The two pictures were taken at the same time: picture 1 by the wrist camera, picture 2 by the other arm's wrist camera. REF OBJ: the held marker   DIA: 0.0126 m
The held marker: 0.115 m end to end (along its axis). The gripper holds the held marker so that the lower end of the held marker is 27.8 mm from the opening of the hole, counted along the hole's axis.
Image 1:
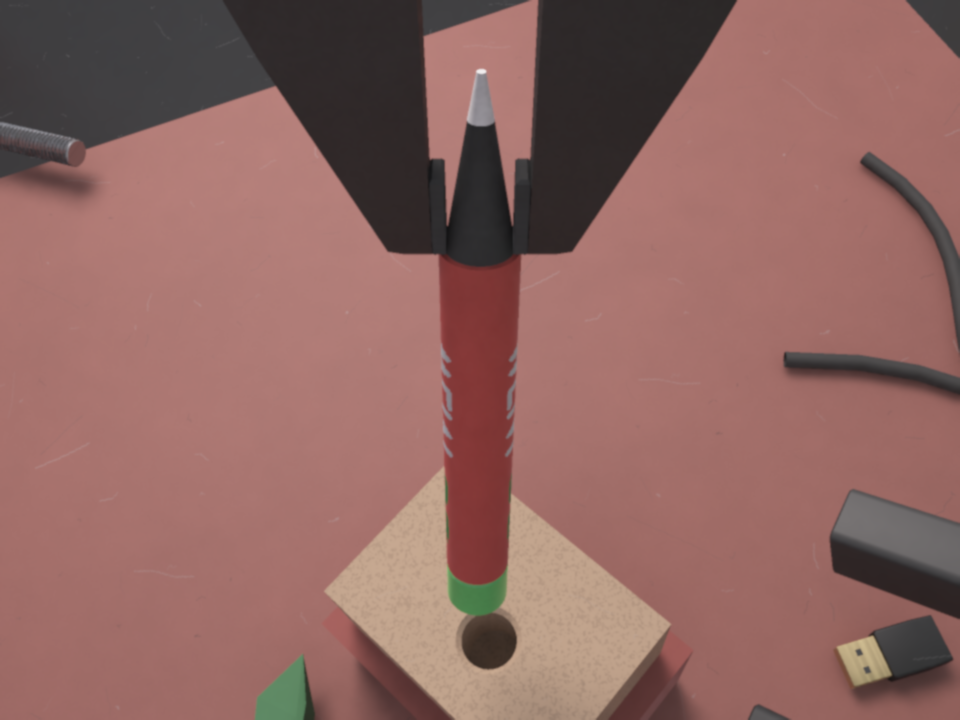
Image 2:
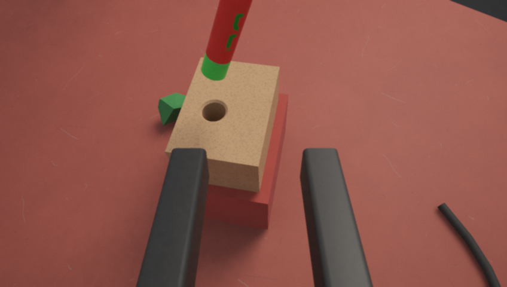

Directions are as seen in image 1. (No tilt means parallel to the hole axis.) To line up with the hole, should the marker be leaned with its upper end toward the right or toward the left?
Its upper end should be leaned toward the left.

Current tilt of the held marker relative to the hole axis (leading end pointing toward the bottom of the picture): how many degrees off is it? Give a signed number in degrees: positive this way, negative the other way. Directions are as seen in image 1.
20

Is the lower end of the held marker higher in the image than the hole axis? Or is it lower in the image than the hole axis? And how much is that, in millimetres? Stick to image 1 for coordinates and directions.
4 mm higher
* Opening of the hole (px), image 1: (488, 639)
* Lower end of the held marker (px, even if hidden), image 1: (477, 592)
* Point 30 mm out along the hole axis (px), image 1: (476, 608)
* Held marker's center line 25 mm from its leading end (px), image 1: (477, 516)
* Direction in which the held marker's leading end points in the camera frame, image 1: [-0.01, 0.76, 0.65]
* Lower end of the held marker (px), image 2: (213, 73)
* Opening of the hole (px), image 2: (213, 110)
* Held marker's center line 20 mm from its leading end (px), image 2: (223, 40)
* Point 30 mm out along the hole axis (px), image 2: (205, 72)
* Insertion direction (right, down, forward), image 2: [0.03, 0.53, 0.84]
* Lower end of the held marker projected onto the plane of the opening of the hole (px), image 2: (219, 107)
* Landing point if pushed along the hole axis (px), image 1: (488, 623)

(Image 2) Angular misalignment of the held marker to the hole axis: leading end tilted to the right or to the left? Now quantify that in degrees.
21° left
